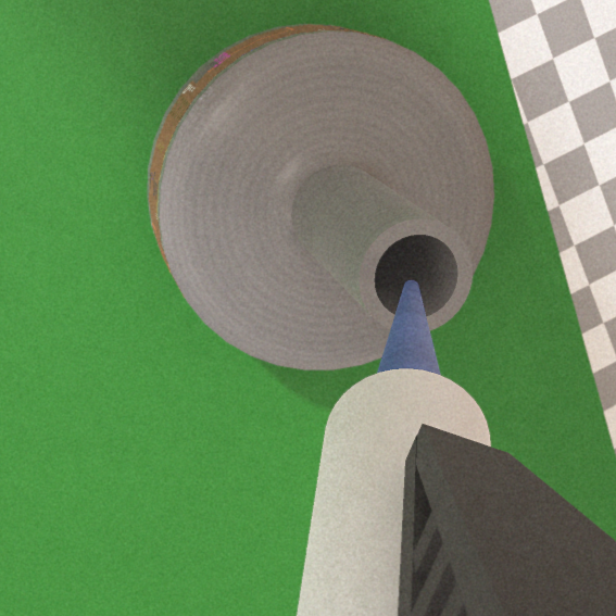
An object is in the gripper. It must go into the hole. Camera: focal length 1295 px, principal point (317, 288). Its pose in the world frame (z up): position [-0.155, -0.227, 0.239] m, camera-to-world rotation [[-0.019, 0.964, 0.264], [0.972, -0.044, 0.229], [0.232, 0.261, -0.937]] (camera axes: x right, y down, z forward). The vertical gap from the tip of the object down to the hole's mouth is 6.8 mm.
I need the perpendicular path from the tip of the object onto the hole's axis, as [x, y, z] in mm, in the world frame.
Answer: [0.5, 2.9, 0.0]
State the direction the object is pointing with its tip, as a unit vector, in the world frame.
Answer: [-0.11, 0.30, -0.95]
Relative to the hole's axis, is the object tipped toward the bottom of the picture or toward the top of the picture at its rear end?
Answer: down
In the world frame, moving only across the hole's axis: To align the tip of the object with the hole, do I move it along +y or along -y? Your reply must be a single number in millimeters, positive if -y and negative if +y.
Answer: -2.9
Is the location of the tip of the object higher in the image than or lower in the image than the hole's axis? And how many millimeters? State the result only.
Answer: higher, 0.5 mm
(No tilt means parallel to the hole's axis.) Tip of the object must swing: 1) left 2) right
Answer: 1
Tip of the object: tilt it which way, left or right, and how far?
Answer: 17.8° to the left
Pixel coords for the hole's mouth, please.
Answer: (416, 277)
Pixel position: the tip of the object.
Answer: (411, 287)
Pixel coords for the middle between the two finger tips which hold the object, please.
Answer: (410, 561)
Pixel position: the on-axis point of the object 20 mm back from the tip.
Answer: (409, 347)
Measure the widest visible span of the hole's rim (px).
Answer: 87 px
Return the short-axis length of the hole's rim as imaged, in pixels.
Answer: 80 px
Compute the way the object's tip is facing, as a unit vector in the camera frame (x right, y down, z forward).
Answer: [0.08, -0.37, 0.93]
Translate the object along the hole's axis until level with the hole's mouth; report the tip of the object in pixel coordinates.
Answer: (396, 274)
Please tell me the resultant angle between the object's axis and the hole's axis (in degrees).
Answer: 18.9°
